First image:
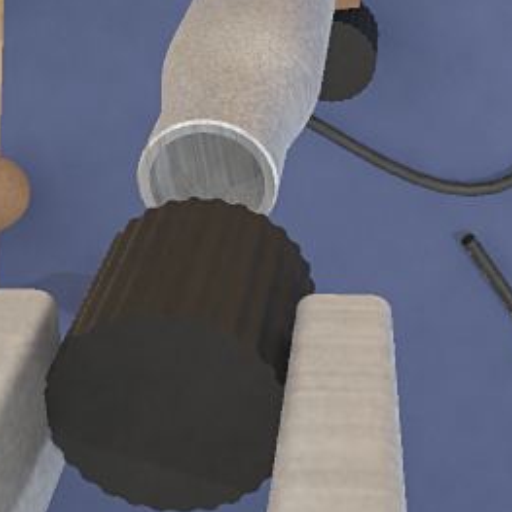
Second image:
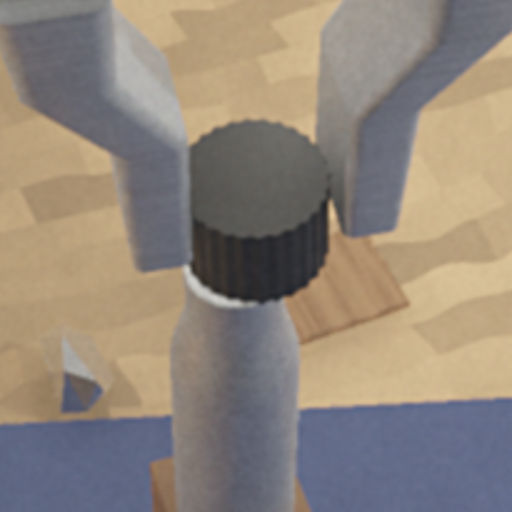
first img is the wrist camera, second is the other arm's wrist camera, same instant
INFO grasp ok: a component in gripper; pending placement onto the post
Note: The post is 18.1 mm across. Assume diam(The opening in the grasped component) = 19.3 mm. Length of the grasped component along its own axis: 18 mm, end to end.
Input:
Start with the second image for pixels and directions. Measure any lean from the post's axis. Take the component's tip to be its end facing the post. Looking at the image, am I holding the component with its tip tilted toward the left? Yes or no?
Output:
No
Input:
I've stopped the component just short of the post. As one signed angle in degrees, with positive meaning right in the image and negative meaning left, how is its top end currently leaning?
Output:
-1.8°
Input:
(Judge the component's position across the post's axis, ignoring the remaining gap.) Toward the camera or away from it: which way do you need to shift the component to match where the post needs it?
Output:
Away
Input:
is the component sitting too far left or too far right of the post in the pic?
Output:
too far right
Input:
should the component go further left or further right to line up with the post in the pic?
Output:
further left
